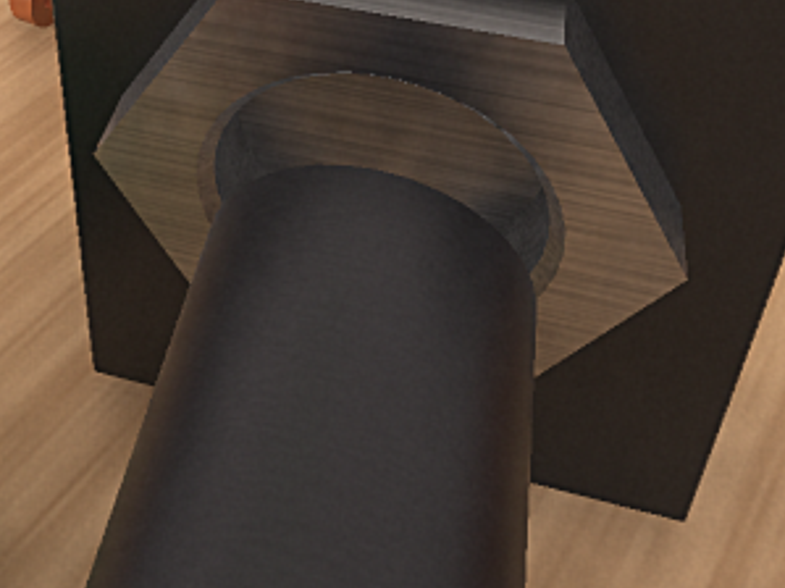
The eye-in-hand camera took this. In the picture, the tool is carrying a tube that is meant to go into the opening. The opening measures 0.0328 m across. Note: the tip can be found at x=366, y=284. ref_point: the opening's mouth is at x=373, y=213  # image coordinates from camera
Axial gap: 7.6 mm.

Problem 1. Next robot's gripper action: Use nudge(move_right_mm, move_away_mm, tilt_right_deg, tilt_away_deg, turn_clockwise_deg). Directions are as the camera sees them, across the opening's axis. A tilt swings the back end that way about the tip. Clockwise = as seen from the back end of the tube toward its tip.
nudge(-0.6, -0.4, 0, 0, 0)
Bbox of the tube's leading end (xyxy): [208, 165, 536, 390]
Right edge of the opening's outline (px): x=545, y=258
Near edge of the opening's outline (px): x=396, y=91
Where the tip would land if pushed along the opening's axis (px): x=379, y=217
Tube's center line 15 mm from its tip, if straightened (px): x=335, y=445
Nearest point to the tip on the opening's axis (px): x=360, y=280
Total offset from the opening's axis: 0.7 mm
